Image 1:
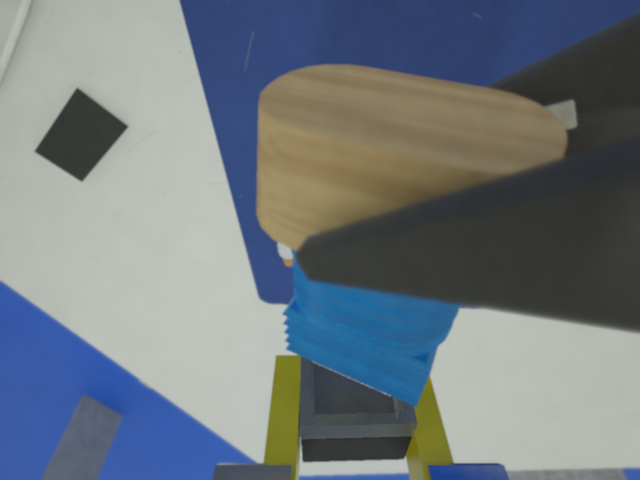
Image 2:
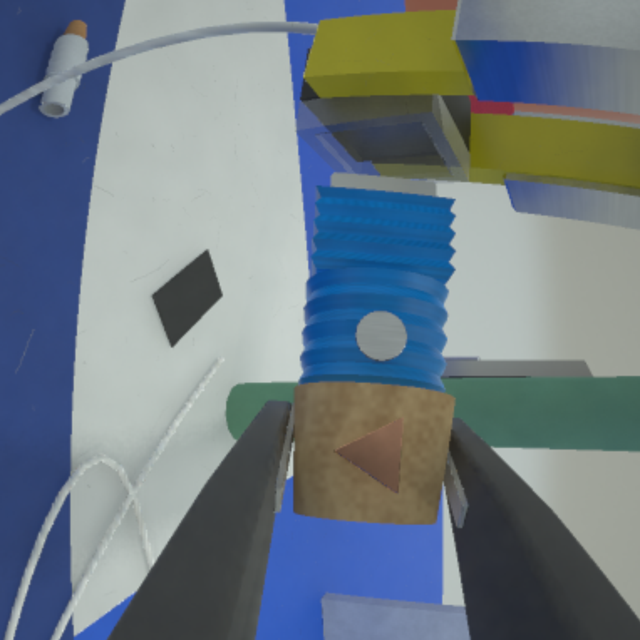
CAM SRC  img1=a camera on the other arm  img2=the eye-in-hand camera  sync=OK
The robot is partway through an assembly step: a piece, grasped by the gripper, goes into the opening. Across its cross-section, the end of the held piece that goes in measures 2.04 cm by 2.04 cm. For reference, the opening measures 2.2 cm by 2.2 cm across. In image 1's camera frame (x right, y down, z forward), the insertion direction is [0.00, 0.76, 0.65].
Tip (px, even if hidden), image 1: (364,346)
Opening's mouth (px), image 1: (353,371)
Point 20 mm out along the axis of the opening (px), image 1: (358,327)
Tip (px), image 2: (379,197)
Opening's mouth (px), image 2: (387,155)
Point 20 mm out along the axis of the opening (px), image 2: (379,237)
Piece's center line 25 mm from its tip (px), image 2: (373,310)
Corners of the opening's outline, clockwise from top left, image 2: (319,136), (419,124), (449,175), (360,181)
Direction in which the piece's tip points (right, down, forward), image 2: [0.08, -1.00, 0.03]
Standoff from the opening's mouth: 11.8 mm
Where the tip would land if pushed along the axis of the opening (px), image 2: (383,150)
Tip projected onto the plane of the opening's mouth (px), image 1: (361,371)
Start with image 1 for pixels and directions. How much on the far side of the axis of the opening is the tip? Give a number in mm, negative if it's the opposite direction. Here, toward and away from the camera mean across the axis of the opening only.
+0.5
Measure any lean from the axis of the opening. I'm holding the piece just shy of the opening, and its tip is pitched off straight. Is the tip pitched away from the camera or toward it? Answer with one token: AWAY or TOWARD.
AWAY
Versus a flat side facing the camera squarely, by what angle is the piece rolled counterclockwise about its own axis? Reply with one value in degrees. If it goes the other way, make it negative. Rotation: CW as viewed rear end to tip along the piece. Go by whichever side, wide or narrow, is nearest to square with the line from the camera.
-13
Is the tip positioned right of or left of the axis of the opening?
Right
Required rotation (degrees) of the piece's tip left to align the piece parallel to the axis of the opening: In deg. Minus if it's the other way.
-1
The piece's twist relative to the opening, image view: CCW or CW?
CW
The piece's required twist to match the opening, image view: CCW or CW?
CCW
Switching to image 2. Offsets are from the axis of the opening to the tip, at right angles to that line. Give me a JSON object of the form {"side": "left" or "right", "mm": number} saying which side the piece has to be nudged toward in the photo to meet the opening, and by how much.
{"side": "right", "mm": 0.9}
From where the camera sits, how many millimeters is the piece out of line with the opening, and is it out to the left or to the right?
0.9 mm, to the left
